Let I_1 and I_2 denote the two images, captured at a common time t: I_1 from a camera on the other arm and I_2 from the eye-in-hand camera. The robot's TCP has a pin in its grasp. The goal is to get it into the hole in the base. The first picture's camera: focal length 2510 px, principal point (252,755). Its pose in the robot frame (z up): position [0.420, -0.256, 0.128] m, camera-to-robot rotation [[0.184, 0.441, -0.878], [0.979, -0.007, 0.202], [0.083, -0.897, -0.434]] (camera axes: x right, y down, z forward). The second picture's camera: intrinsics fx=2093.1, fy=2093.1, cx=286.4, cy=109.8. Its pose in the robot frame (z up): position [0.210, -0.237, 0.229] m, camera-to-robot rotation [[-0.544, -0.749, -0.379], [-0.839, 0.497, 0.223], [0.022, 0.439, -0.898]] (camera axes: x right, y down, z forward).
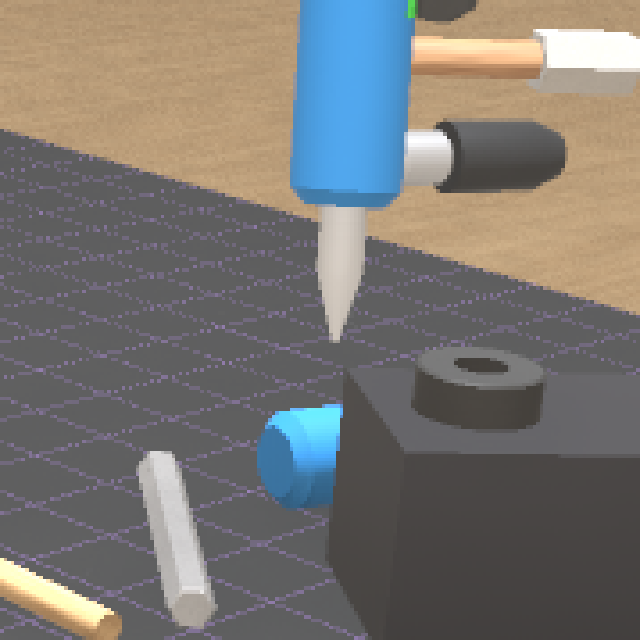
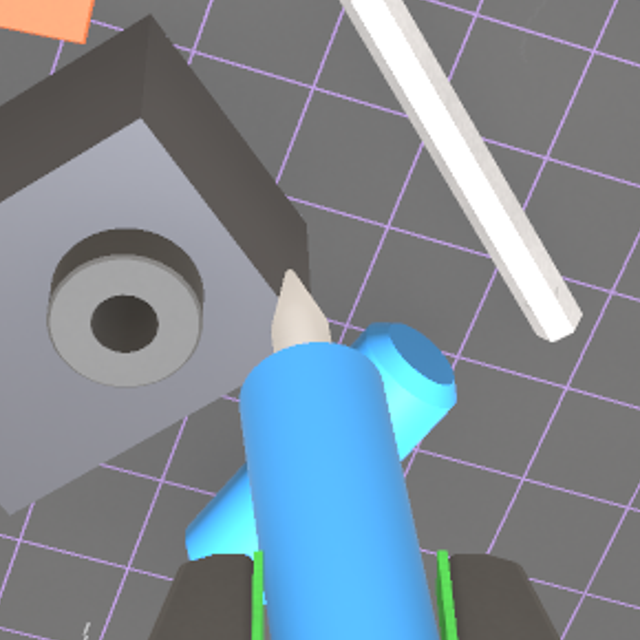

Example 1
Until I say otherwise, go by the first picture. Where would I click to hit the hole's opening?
(481,365)
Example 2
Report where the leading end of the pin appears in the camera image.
(335,341)
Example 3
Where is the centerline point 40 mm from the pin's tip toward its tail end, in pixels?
(357,19)
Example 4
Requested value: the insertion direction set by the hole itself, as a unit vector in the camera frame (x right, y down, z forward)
[-0.08, 0.90, 0.43]
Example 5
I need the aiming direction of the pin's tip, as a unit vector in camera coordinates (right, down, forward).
[-0.06, 0.96, 0.26]
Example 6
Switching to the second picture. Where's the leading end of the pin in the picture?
(289,272)
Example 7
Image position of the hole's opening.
(124,324)
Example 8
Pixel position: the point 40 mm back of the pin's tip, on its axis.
(339,554)
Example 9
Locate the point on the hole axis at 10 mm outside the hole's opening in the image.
(120,374)
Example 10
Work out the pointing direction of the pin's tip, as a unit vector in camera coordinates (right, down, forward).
[-0.11, -0.58, 0.81]
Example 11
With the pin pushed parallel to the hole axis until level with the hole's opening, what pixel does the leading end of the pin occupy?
(289,265)
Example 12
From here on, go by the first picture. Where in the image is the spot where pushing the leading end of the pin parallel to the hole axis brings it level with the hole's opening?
(333,352)
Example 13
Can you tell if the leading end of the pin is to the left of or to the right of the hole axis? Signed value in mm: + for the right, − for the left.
-19
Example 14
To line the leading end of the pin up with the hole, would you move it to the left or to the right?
Right
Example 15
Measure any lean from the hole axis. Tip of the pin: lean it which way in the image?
Left
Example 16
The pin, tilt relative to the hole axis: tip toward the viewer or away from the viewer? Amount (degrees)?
Toward, 11°
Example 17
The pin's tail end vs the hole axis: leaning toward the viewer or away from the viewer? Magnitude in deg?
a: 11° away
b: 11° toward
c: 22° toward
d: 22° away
a
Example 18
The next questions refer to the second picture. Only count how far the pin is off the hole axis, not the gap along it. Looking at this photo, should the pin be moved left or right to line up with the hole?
It should be moved left.
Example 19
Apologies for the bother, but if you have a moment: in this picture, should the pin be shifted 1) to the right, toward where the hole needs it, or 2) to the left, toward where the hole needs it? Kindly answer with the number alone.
2
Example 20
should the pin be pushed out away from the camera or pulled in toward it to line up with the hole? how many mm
pushed out away from the camera, 8 mm
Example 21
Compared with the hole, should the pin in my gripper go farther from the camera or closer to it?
It should go farther from the camera.
